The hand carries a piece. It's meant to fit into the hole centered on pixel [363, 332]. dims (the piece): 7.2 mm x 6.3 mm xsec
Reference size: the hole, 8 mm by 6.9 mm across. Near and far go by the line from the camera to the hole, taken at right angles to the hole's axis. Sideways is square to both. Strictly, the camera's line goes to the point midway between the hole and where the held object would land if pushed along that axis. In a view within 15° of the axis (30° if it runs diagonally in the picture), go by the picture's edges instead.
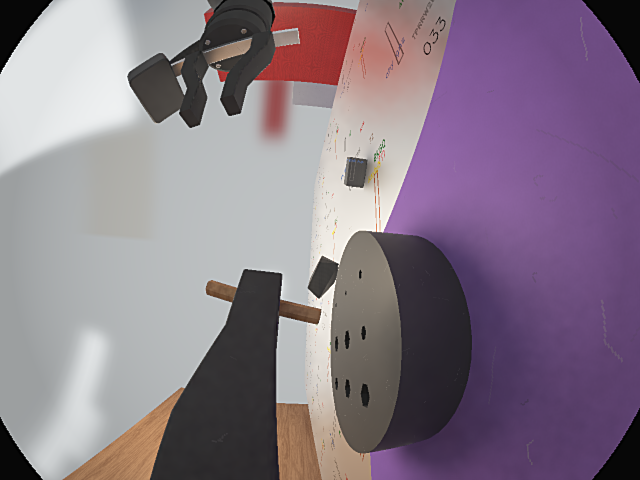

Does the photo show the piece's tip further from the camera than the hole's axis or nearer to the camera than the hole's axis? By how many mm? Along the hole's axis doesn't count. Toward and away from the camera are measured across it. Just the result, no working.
nearer, 10.2 mm

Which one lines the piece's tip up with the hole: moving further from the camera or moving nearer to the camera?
further

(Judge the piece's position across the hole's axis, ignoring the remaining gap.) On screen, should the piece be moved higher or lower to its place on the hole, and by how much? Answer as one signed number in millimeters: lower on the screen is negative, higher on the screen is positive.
-7.4 mm

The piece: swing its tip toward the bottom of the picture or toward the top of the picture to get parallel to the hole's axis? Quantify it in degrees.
up, 10°

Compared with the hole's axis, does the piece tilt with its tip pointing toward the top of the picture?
no

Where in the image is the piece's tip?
(319, 316)

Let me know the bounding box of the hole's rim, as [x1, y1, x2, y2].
[361, 325, 366, 340]

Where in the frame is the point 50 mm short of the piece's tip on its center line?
(211, 287)

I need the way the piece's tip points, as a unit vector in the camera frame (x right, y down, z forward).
[0.97, 0.23, 0.03]

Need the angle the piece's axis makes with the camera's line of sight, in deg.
84°

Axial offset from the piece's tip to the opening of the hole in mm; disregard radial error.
23.0 mm

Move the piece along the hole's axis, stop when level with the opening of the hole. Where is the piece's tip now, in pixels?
(370, 317)

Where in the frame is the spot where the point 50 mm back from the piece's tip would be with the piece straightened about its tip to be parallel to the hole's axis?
(206, 307)
